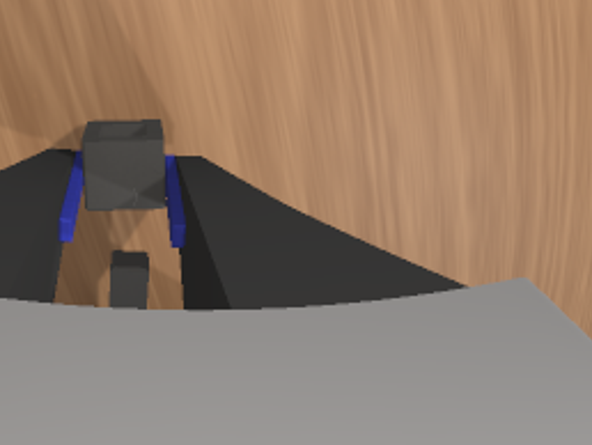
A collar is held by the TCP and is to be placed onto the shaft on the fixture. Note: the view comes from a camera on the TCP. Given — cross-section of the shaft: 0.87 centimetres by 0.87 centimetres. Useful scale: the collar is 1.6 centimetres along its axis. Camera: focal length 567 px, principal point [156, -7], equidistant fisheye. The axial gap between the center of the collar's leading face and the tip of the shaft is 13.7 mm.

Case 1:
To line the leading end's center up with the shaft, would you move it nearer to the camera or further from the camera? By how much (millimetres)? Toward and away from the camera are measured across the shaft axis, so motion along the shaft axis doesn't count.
nearer, 6 mm
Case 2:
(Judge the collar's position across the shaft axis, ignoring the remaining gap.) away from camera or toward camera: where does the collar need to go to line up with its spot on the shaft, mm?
toward camera, 6 mm
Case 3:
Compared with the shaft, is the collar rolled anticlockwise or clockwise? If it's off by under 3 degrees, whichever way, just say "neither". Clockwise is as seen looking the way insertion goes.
neither
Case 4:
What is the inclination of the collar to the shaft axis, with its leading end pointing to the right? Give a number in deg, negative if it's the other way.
4.9
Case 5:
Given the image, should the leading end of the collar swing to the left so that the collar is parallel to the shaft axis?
yes
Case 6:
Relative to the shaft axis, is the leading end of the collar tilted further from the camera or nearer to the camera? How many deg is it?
nearer, 5.1 degrees
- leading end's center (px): [126, 195]
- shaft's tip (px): [130, 258]
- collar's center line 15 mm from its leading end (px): [123, 134]
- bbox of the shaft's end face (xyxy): [114, 250, 145, 267]
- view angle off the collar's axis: 67.9 degrees
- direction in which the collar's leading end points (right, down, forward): [0.03, 1.00, 0.03]
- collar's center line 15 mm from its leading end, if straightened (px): [129, 136]
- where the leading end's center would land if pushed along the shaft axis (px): [123, 245]
